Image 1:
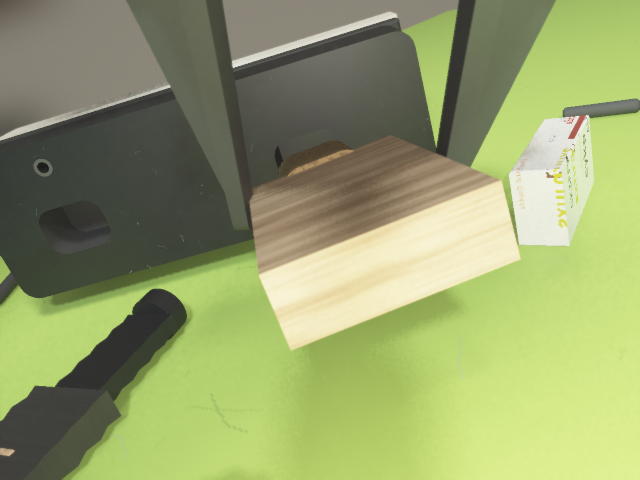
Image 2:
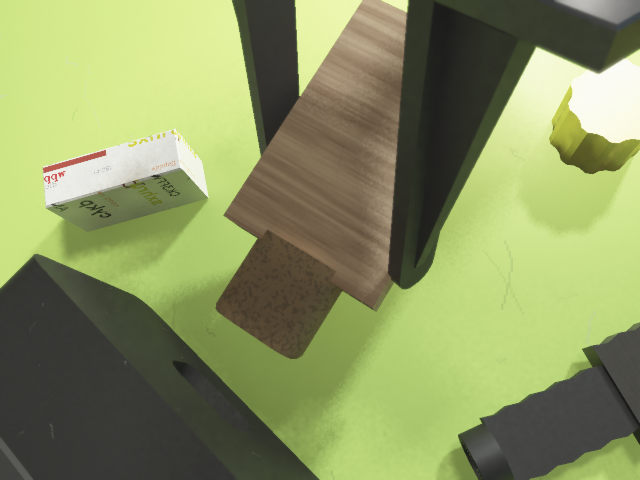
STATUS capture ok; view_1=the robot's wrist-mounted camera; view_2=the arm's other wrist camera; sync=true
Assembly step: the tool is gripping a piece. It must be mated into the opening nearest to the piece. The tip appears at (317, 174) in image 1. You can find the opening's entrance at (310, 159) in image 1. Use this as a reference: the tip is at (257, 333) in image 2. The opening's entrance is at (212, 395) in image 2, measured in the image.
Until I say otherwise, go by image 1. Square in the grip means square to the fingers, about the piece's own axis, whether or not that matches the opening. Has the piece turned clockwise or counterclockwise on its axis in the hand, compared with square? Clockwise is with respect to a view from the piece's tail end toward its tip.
counterclockwise
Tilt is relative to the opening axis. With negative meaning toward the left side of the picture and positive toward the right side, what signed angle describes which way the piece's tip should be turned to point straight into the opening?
+7.5°
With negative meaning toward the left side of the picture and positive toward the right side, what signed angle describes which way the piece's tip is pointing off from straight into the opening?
-7.5°
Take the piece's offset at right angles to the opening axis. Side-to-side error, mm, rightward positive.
2.2 mm
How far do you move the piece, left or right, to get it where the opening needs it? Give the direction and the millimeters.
2.2 mm left
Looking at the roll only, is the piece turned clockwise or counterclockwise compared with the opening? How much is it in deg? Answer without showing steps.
counterclockwise, 2.7°
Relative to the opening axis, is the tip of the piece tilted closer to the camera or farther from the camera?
farther
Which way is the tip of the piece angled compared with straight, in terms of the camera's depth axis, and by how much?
Away from the camera, 7.7°
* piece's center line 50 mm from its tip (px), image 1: (346, 208)
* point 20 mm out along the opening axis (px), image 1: (311, 176)
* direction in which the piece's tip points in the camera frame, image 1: [-0.15, -0.29, 0.94]
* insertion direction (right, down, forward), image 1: [-0.03, -0.43, 0.90]
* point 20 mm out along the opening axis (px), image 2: (264, 337)
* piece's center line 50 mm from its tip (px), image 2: (356, 176)
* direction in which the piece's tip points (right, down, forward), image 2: [-0.53, 0.84, -0.08]
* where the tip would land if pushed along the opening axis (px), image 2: (206, 389)
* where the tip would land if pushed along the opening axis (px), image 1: (316, 157)
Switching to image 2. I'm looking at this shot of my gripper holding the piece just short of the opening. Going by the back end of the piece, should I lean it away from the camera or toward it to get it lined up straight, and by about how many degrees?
Away from the camera, 3.3°
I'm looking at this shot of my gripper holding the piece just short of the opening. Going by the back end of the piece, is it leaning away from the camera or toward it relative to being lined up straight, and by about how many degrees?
Toward the camera, 3.3°
